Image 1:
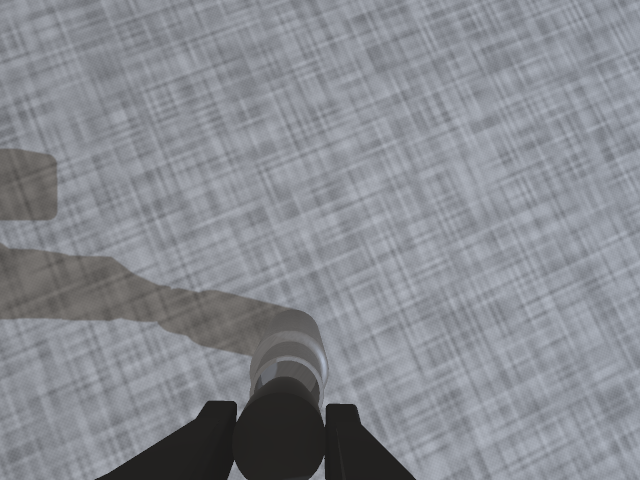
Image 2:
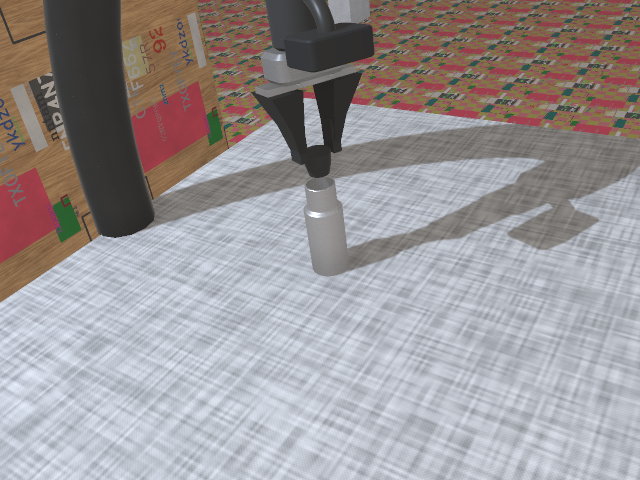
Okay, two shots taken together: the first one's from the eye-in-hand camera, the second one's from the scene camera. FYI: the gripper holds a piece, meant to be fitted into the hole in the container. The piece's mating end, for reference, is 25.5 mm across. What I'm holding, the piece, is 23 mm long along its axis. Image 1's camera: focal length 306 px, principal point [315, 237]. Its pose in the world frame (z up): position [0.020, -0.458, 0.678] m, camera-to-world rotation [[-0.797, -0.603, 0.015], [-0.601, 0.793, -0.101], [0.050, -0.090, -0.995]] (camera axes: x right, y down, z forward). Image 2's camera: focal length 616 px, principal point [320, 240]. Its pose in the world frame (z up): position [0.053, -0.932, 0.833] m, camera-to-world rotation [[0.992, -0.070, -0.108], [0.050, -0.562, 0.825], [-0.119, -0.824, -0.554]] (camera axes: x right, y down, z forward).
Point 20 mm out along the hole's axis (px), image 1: [284, 419]
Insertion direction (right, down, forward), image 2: [0.12, 0.82, 0.55]
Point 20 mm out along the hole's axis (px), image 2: [317, 164]
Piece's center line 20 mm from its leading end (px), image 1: [280, 436]
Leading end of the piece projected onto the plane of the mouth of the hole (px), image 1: [285, 392]
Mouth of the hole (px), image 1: [287, 394]
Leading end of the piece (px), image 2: [319, 172]
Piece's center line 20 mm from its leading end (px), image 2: [316, 153]
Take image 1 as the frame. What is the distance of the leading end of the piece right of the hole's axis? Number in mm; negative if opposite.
-0.7
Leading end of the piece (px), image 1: [283, 405]
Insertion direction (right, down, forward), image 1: [-0.05, 0.09, 0.99]
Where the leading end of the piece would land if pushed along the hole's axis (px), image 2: [320, 183]
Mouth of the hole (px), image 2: [319, 183]
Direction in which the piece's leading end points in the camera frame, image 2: [0.12, 0.82, 0.55]
